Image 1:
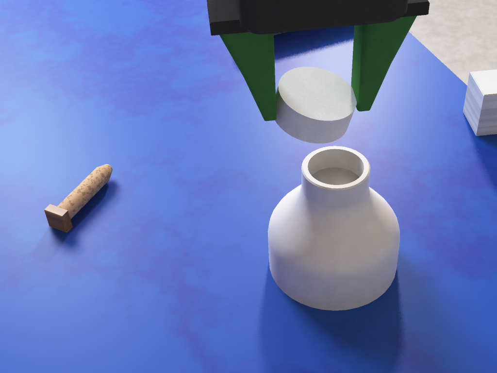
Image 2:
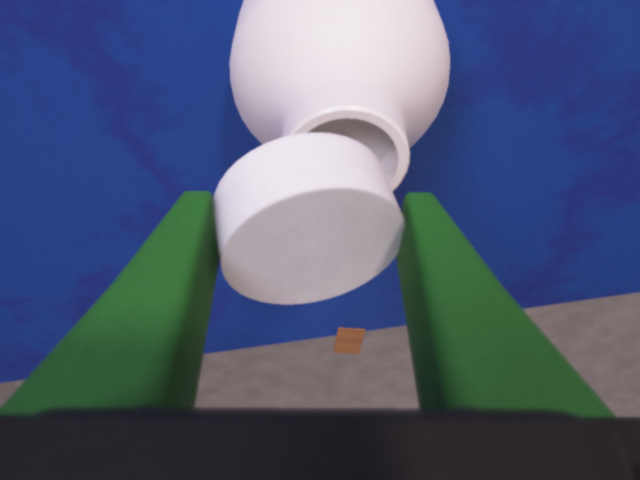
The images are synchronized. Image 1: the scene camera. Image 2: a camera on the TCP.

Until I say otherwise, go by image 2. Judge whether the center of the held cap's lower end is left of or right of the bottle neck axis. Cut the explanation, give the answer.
Left
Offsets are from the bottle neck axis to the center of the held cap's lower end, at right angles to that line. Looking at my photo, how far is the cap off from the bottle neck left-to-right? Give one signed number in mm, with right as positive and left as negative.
-11 mm
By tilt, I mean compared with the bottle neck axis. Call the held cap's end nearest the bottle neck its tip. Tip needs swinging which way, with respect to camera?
Away from the camera.
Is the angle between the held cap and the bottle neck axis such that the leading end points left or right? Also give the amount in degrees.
12 deg left
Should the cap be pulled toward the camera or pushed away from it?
pushed
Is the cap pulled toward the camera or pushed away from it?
pulled
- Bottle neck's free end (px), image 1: (335, 166)
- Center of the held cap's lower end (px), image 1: (310, 116)
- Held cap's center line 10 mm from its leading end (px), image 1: (315, 100)
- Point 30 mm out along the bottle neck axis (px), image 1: (337, 115)
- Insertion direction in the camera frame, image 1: [0.05, 0.75, 0.66]
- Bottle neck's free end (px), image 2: (345, 163)
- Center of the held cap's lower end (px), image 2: (300, 199)
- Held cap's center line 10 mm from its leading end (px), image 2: (310, 235)
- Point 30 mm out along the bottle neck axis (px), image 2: (351, 248)
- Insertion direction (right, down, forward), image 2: [0.00, -0.71, 0.71]
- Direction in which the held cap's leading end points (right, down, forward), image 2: [-0.22, -0.78, 0.59]
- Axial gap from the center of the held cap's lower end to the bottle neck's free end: 25 mm
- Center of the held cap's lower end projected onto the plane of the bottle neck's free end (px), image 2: (301, 133)
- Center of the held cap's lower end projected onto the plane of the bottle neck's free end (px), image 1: (309, 156)
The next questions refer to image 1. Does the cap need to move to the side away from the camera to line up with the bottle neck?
No
